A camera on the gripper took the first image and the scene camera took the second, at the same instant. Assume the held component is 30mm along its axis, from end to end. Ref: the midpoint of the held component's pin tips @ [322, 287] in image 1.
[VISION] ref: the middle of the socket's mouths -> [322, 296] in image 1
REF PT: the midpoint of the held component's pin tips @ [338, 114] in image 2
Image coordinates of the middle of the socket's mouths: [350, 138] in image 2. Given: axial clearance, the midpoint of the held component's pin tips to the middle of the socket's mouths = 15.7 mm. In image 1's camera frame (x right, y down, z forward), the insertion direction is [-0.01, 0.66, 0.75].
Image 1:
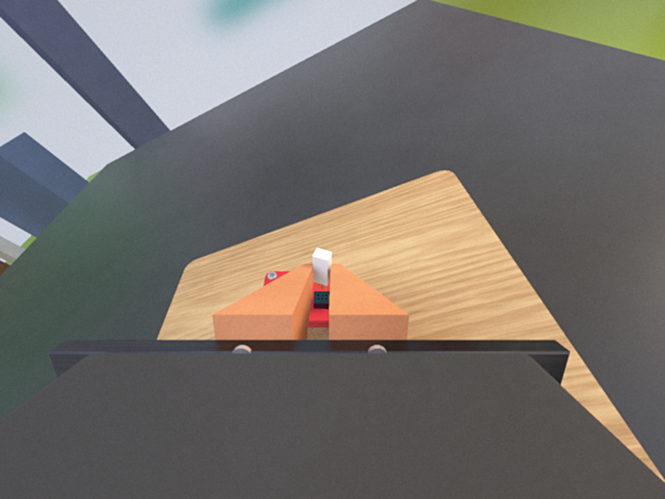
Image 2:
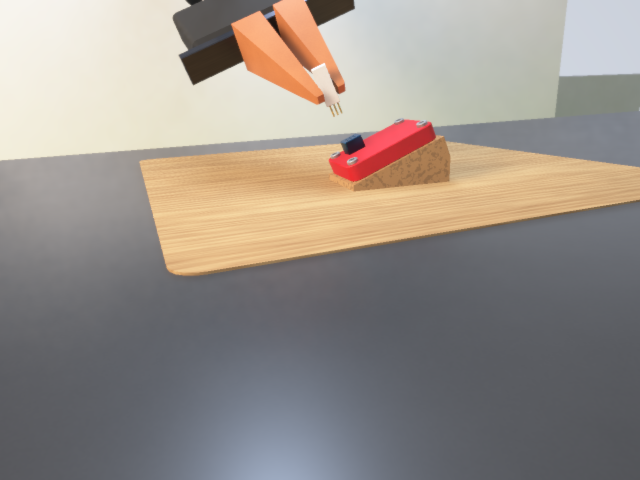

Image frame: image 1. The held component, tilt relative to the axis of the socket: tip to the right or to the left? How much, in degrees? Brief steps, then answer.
Tip at [322, 287]
30 mm back along its center line: [322, 253]
If it were straight, that would be at [321, 255]
The difference has a component of 1.2 px to the right
At about 1.91 px/mm, that's 1.2 / 1.91 = 0.6 mm
Its tail end leans asin(0.6 / 30) = 1° that way, so its tip points to the left
Final answer: 1 degree left

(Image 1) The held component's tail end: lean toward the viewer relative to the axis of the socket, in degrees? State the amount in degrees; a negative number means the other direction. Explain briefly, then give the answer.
Tip at [322, 287]
30 mm back along its center line: [322, 253]
If it were straight, that would be at [321, 255]
The difference has a component of 1.6 px away from the viewer
At about 1.45 px/mm, that's 1.6 / 1.45 = 1.1 mm
Its tail end leans asin(1.1 / 30) = 2° that way, so its tip points toward the viewer
Final answer: -2

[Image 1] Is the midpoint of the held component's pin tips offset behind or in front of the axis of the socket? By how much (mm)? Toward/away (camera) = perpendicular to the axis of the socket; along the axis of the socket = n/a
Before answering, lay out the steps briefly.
Image 1: tip at [322, 287], socket at [322, 296]
Image 2: tip at [338, 114], socket at [350, 138]
Let g be the gap along the axis, d the offset away from image 1's camera, and s the offset to the right in image 1
s ≈ 0.3 mm
In image 1 it looks 5.5 mm out along the axis: 0.52 g + 0.85 d = 5.5
In image 2 it looks 16.0 mm out along the axis: 0.97 g - 0.21 d - 0.08 s = 16.0
Solving: g = 15.8 mm, d = -3.2 mm
Final answer: 3.2 mm in front
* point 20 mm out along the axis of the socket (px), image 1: [321, 279]
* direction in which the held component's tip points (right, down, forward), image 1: [-0.03, 0.69, 0.72]
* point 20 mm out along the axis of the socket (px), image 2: [337, 107]
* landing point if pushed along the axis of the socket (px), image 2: [347, 138]
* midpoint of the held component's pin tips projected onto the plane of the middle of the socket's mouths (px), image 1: [322, 300]
